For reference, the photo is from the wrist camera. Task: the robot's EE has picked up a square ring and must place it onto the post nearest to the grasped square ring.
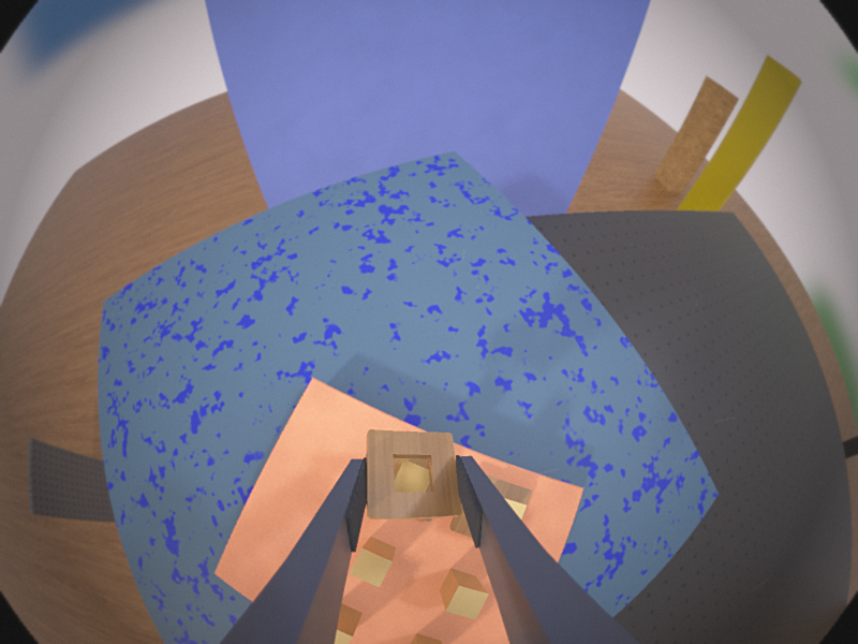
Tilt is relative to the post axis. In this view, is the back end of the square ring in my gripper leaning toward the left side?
No

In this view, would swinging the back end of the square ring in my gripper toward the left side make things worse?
No

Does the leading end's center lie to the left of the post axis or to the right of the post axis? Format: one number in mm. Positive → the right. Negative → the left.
-0.6

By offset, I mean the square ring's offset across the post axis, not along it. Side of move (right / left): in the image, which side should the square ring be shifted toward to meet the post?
Right

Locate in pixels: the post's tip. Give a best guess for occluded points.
(412, 480)

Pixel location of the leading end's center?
(410, 476)

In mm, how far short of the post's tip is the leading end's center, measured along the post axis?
Unclear when looking along the axis: probably 8 to 21 mm. A look from the side would help.

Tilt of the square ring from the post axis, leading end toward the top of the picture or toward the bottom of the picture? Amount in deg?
14 deg down

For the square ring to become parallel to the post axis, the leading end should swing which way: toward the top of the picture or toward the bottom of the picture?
up

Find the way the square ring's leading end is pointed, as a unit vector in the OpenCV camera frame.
[-0.27, 0.66, 0.70]

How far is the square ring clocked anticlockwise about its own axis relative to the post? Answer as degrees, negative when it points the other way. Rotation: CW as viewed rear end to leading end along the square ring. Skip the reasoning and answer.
+26

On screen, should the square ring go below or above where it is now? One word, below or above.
below

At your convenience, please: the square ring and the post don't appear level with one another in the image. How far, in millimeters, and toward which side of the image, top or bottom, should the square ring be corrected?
Toward the bottom, 1.4 mm

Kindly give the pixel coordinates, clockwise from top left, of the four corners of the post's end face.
(404, 459), (434, 472), (421, 501), (390, 488)

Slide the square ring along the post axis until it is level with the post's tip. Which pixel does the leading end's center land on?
(410, 476)
